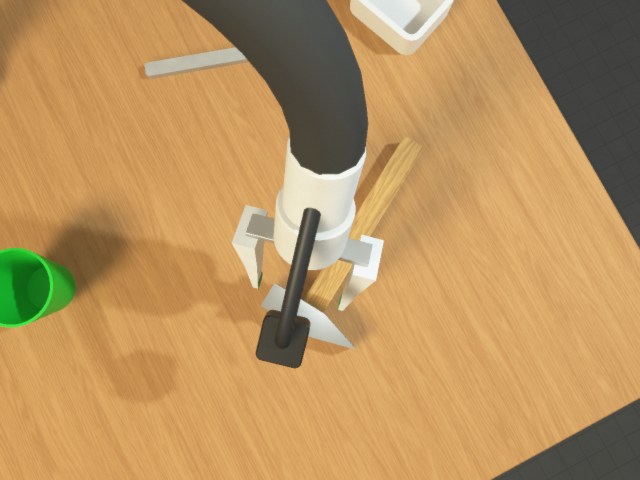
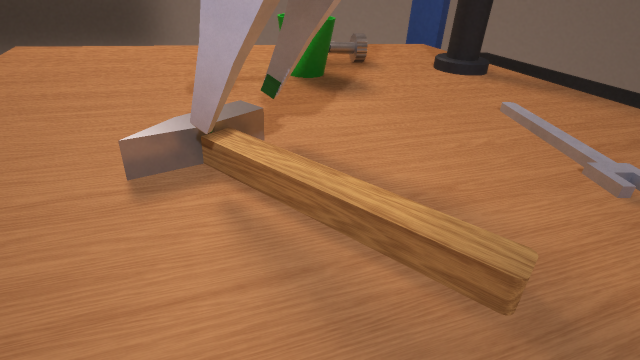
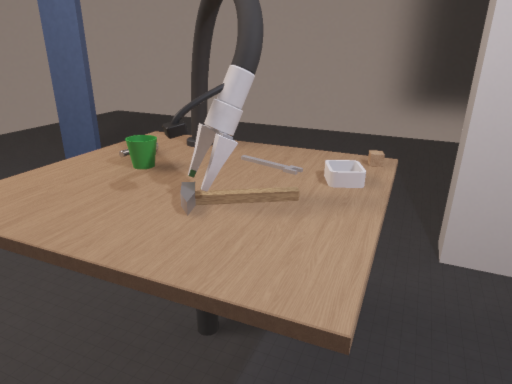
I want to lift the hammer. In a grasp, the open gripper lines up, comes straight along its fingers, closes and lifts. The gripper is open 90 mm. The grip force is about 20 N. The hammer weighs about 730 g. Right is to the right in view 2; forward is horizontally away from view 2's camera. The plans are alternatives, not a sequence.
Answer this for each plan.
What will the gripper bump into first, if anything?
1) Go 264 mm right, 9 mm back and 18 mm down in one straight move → Nothing
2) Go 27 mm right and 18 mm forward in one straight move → Nothing
